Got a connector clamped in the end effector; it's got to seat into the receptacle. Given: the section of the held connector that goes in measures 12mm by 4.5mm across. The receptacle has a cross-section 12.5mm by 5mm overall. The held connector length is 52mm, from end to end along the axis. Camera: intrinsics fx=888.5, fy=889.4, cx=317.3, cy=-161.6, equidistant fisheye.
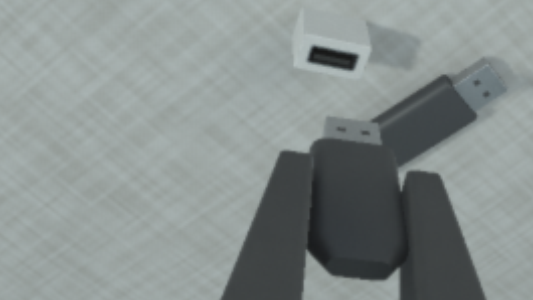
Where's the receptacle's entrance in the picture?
(332, 58)

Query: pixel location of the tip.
(350, 127)

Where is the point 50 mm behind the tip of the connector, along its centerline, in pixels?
(358, 261)

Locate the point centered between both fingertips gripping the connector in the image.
(356, 178)

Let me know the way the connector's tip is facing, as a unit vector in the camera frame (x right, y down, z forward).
[0.00, -0.18, 0.98]

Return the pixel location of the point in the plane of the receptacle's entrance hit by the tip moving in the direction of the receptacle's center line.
(338, 49)

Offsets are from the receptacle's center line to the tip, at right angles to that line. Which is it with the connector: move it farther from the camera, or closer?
Move it farther from the camera, 2 mm.

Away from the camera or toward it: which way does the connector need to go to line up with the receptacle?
away

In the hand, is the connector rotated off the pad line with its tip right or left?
Left

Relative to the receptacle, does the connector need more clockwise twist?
Yes.

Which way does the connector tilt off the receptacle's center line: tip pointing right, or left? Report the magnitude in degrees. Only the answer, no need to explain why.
Right, 2.8 deg

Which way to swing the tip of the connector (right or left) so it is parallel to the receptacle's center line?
Left

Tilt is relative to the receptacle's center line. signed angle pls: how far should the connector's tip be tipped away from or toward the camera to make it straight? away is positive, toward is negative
-8.1°

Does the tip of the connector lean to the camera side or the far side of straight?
It leans to the far side, by 8.1°.

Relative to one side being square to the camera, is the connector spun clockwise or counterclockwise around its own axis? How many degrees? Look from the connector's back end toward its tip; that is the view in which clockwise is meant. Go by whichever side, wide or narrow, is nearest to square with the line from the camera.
Clockwise, 13.4 deg
